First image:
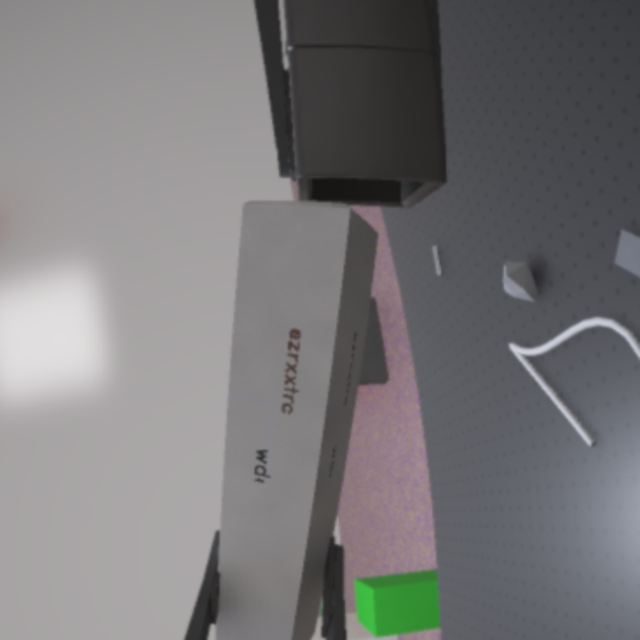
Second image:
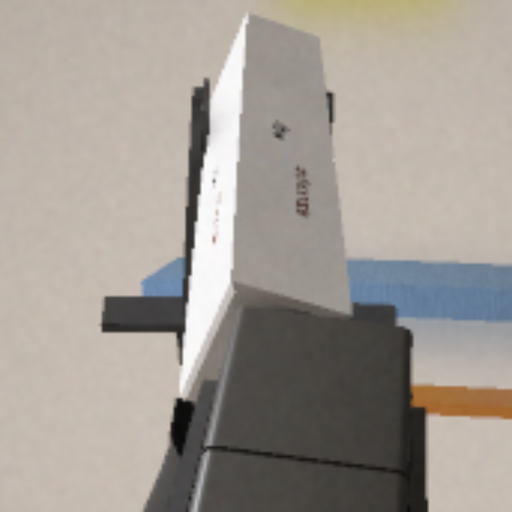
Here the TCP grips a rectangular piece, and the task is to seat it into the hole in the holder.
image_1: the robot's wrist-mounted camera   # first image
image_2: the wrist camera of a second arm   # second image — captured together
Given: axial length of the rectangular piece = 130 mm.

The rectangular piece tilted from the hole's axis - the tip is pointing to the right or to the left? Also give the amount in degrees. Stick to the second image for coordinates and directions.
8° right
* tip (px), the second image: (261, 362)
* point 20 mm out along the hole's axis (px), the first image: (366, 273)
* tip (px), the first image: (318, 213)
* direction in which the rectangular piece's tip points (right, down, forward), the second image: [0.03, 0.76, -0.64]

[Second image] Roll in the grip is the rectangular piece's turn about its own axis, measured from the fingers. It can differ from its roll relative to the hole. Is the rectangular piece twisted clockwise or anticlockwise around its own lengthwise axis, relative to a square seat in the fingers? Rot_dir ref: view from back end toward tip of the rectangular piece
anticlockwise
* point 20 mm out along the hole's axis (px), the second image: (324, 320)
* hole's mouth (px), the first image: (363, 193)
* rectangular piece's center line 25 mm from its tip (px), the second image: (261, 278)

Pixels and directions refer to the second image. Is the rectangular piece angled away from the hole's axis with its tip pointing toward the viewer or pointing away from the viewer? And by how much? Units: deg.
1° toward

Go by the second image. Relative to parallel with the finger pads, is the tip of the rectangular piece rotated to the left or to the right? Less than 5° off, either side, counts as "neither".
neither
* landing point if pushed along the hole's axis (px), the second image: (257, 382)

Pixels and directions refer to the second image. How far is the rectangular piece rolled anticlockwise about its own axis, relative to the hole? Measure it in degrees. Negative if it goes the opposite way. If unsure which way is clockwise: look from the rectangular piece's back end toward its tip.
18
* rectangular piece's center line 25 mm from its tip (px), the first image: (307, 312)
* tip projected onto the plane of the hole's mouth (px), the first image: (317, 193)
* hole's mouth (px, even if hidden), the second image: (314, 392)

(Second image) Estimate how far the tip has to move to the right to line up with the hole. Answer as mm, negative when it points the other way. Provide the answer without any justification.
10.7

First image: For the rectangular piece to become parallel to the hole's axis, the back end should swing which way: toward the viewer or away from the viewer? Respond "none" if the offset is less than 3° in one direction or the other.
none

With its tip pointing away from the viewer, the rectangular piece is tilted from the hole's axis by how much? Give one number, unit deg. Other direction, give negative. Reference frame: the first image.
1
